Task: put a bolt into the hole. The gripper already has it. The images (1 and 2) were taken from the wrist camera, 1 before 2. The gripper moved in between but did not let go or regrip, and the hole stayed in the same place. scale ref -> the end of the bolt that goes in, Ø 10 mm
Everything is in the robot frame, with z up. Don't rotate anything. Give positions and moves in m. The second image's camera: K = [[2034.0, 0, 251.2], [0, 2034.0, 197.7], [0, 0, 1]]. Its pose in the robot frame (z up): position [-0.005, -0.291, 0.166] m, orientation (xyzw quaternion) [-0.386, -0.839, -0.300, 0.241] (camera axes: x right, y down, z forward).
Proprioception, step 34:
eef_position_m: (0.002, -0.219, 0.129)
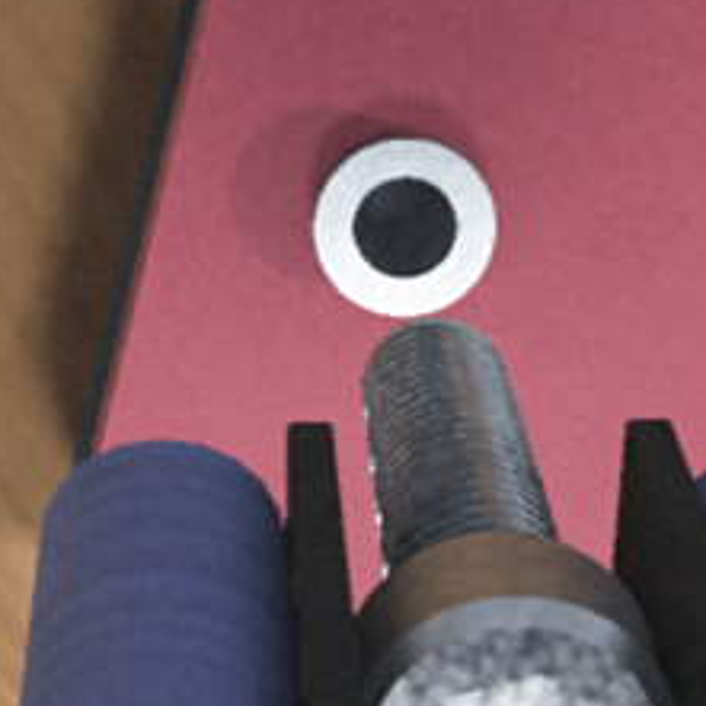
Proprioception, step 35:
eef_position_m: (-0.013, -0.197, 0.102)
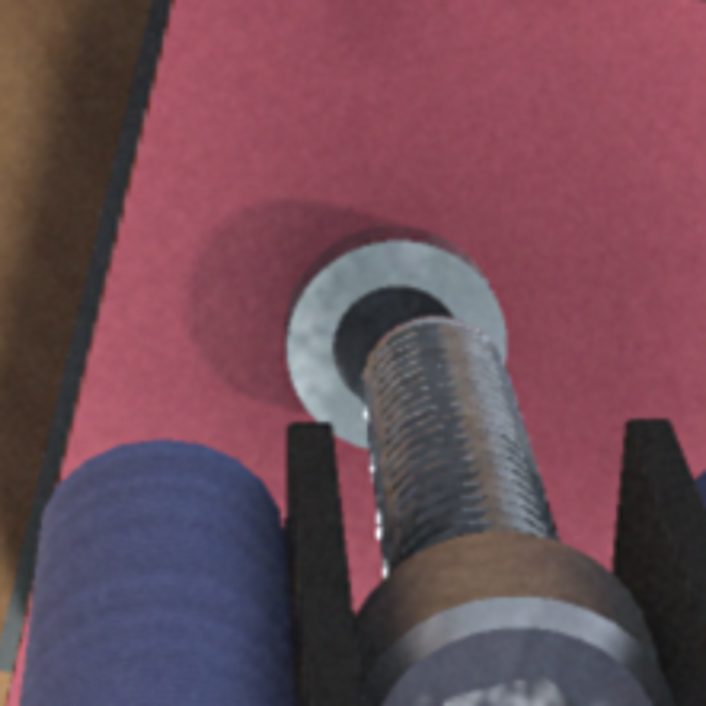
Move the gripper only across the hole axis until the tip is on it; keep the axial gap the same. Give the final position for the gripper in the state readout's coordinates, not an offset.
(-0.008, -0.193, 0.103)
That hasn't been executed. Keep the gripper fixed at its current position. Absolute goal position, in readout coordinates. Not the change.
(-0.013, -0.197, 0.102)
